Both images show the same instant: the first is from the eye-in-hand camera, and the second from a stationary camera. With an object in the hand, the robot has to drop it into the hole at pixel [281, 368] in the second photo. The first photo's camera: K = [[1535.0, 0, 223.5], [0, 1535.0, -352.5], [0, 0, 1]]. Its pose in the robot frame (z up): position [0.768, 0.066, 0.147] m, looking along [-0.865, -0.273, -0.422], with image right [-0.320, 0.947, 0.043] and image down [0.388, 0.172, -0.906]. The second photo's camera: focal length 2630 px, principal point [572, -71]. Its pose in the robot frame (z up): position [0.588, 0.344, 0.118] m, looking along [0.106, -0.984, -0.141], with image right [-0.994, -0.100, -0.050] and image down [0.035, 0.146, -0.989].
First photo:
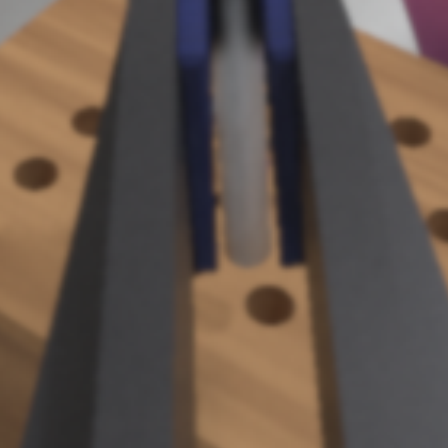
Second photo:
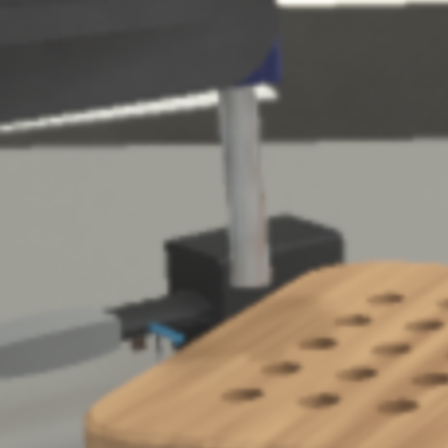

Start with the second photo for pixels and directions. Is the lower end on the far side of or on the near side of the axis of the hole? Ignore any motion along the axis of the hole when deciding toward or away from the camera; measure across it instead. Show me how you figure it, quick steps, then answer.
The second photo: lower end at [251, 283], hole at [281, 368]
The first photo: lower end at [248, 249], hole at [269, 305]
Let g be the gap along the axis, d the offset away from the second photo's camera, and s the offset to the right in the second photo
s ≈ -2.8 mm
In the second photo it looks 10.4 mm out along the axis: 0.96 g + 0.29 d = 10.4
In the first photo it looks -2.5 mm across the axis (right is positive): -1.0 d = -2.5
Solving: g = 10.1 mm, d = 2.5 mm
=> far side
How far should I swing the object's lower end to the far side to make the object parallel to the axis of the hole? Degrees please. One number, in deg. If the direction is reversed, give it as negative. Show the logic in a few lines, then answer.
If it were straight, the object would be seen about 75° from end-on
It's seen about 80° from end-on
Its rear end leans 80 - 75 = 5° to the far side, so its lower end points to the near side
=> +5
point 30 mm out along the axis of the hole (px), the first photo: [288, 68]
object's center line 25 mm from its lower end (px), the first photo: [236, 41]
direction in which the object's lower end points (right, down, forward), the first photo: [0.05, 0.90, 0.42]
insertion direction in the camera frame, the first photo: [-0.04, 0.91, 0.42]
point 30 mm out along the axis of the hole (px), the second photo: [264, 125]
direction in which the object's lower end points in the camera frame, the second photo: [0.07, 1.00, 0.05]
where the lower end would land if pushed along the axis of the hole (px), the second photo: [257, 365]
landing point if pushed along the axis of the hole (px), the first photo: [243, 325]
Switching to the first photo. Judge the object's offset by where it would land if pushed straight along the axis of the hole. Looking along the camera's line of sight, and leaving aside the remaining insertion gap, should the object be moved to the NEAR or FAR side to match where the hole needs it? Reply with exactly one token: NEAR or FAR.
FAR
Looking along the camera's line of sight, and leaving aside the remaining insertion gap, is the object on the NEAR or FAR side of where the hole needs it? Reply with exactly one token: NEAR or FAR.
NEAR
